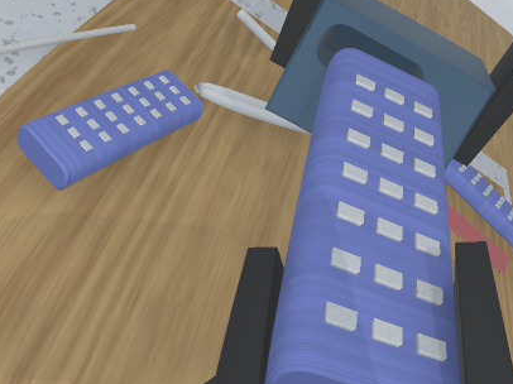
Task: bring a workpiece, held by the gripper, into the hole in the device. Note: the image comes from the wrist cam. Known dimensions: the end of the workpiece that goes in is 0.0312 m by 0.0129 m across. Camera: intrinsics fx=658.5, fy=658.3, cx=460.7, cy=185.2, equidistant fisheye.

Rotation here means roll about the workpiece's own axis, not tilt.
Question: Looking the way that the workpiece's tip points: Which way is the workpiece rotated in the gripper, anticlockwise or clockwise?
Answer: clockwise
